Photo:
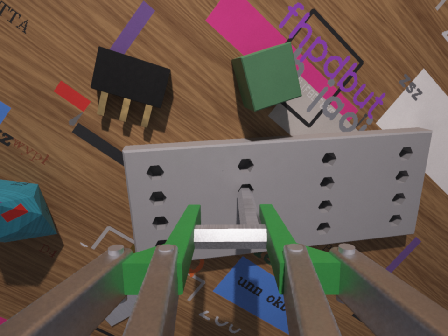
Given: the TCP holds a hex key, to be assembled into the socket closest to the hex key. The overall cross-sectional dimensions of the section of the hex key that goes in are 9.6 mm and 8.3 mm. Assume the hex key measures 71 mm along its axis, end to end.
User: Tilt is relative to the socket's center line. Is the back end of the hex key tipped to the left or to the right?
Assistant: left
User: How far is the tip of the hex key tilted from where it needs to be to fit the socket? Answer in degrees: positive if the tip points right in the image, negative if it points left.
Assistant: +10°
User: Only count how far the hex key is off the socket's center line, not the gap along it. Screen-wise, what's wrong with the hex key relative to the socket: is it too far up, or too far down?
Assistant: It's too far down on the screen.
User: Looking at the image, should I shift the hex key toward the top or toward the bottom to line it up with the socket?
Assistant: Shift it toward the top of the image.
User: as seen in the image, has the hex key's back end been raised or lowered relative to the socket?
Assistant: it's been raised.
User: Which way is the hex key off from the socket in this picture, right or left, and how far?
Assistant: Left, 1.4 mm
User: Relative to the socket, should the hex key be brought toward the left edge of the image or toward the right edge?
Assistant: It should be brought toward the right edge.
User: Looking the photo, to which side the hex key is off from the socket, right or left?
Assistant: Left
